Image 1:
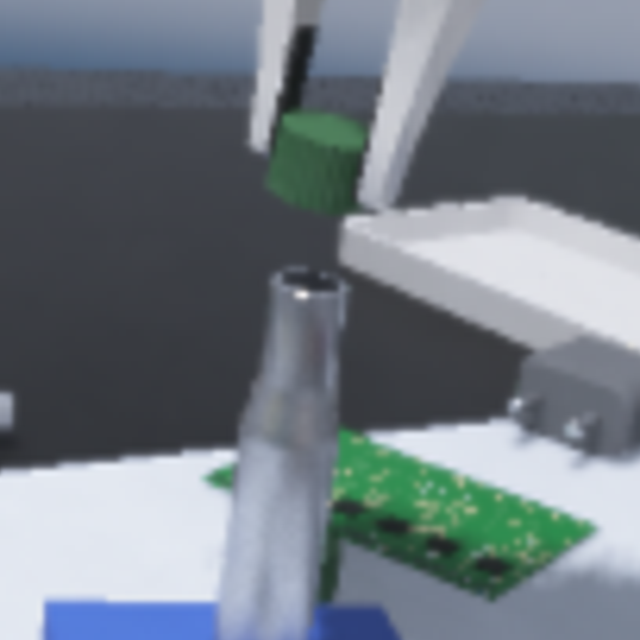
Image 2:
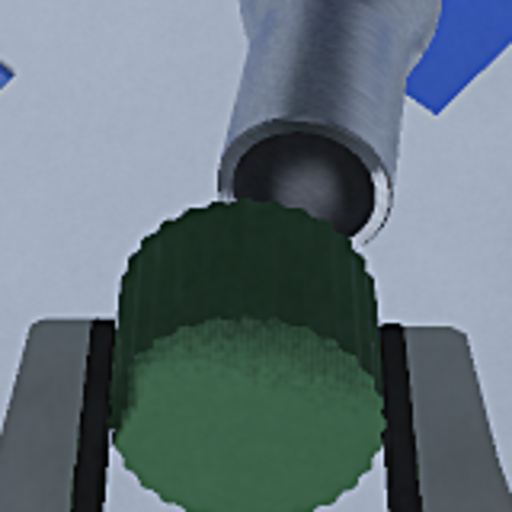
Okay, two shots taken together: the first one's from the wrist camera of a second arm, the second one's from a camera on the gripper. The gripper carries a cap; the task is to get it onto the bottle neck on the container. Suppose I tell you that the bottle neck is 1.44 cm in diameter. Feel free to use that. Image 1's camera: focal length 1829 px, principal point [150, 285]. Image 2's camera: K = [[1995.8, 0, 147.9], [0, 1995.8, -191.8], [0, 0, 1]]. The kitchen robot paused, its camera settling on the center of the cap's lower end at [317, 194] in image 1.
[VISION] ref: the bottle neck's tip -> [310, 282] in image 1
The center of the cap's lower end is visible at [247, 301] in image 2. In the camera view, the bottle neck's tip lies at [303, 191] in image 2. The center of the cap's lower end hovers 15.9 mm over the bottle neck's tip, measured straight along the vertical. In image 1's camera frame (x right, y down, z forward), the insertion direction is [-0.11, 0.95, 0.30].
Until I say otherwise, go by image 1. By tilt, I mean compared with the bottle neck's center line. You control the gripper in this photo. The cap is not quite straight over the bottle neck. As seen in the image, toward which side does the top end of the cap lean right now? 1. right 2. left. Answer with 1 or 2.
1
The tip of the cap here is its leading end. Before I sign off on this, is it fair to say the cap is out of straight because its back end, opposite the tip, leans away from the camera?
No
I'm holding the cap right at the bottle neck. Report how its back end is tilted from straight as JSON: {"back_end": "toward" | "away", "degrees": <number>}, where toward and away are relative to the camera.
{"back_end": "toward", "degrees": 5}
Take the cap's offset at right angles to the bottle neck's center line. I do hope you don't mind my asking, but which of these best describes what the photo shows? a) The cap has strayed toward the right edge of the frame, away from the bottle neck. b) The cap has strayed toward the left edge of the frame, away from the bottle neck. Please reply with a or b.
b
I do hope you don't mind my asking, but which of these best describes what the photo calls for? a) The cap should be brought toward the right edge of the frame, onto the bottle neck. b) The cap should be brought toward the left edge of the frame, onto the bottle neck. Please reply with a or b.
a
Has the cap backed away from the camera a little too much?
Yes
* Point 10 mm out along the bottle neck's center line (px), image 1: [317, 229]
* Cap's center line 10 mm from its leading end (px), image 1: [330, 142]
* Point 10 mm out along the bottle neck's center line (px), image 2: [289, 271]
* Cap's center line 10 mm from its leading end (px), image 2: [246, 398]
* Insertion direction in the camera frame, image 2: [0.18, -0.45, 0.87]
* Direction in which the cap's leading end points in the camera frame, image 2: [0.05, -0.46, 0.89]
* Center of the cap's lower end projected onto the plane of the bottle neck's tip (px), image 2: [274, 171]
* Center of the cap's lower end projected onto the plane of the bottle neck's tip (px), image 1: [306, 276]
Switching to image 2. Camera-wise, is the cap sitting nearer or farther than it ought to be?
nearer
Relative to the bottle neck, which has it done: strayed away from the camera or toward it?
toward
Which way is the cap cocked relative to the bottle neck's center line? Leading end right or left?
Left
